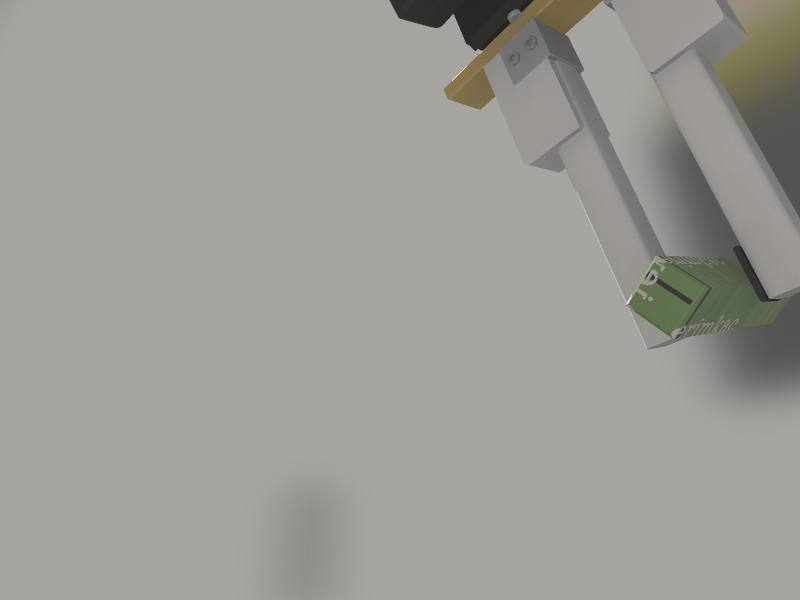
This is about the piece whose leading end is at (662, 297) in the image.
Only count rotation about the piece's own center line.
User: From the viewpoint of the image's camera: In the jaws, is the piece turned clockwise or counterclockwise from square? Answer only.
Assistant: Counterclockwise
